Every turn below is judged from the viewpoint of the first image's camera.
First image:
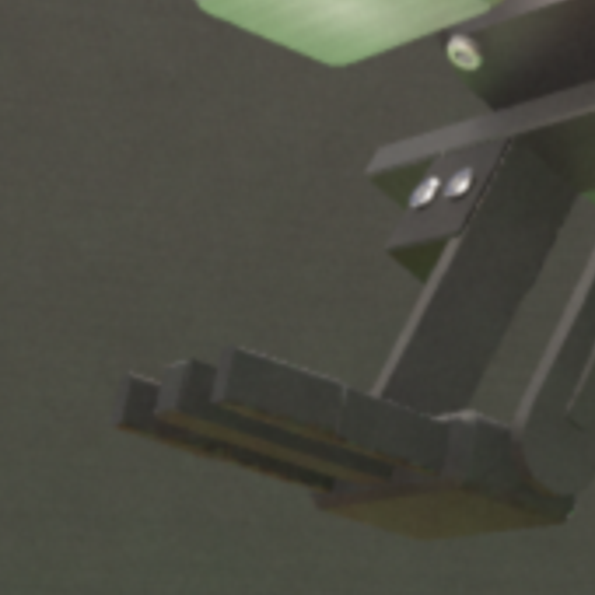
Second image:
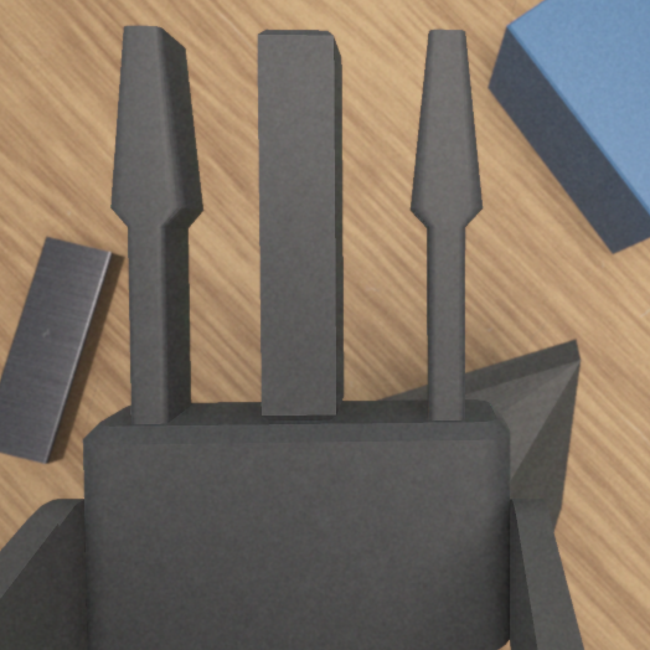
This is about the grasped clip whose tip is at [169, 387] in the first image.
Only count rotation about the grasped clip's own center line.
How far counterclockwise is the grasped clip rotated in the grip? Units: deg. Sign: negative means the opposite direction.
2.5
